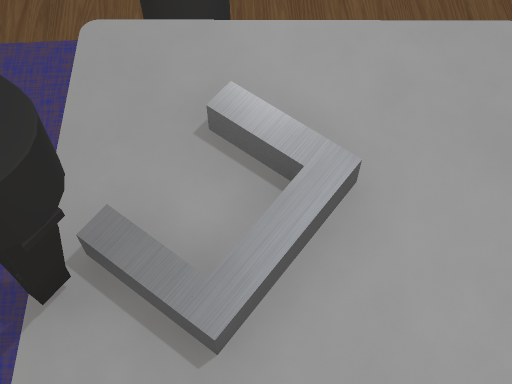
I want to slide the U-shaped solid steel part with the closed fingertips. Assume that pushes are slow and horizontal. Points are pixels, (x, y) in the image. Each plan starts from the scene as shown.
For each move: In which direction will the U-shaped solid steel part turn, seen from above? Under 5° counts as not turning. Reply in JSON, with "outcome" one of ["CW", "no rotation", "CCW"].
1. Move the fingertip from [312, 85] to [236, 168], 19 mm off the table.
{"outcome": "CCW"}
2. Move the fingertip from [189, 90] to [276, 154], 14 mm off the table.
{"outcome": "CW"}
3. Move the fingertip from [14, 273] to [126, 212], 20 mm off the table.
{"outcome": "CW"}
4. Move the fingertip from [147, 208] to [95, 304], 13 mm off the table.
{"outcome": "CCW"}
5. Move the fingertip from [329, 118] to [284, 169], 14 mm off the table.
{"outcome": "no rotation"}
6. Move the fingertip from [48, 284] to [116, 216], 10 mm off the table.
{"outcome": "CW"}
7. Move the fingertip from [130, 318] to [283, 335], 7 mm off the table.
{"outcome": "CCW"}
